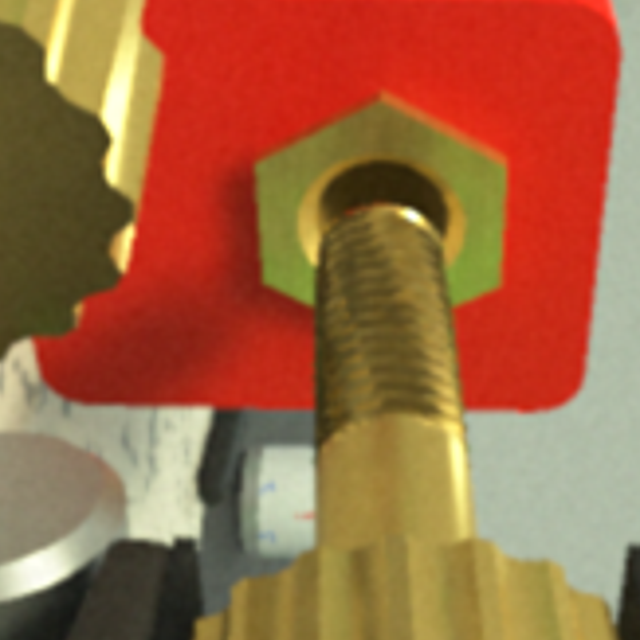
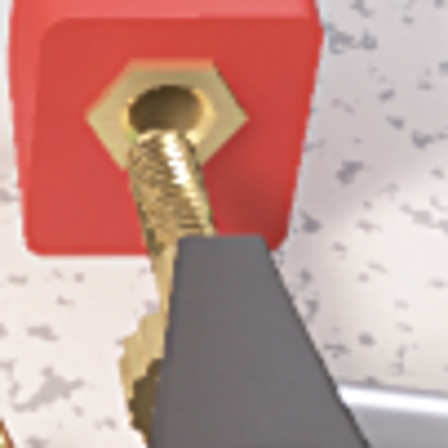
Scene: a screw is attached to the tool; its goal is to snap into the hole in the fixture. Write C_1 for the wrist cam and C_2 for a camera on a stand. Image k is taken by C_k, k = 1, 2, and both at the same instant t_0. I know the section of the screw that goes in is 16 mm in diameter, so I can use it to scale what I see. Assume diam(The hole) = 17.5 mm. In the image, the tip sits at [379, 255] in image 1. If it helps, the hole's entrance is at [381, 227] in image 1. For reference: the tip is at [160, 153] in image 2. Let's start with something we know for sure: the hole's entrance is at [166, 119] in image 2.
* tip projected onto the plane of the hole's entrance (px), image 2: [155, 119]
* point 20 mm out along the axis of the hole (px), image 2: [176, 183]
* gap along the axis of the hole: 10.9 mm

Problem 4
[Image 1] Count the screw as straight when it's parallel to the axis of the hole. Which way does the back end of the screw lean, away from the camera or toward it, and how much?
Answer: Away from the camera, 3 degrees.

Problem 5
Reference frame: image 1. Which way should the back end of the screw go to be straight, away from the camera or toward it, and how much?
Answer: Toward the camera, 3 degrees.

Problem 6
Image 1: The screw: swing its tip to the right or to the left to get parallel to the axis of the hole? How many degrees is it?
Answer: 4° right

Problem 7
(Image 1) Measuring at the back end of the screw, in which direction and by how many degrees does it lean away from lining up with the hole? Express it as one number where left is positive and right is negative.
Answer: -4°
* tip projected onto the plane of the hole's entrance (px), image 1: [382, 208]
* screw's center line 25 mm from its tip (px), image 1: [387, 393]
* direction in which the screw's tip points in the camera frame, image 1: [-0.05, -0.63, 0.77]
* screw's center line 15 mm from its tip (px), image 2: [171, 199]

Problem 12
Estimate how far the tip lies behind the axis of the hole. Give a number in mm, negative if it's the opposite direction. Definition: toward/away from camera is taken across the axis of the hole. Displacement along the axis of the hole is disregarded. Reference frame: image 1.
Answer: -2.7

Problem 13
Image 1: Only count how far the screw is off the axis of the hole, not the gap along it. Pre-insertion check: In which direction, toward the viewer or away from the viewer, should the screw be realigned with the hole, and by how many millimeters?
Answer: Away from the viewer, 2.7 mm
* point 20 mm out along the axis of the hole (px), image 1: [376, 318]
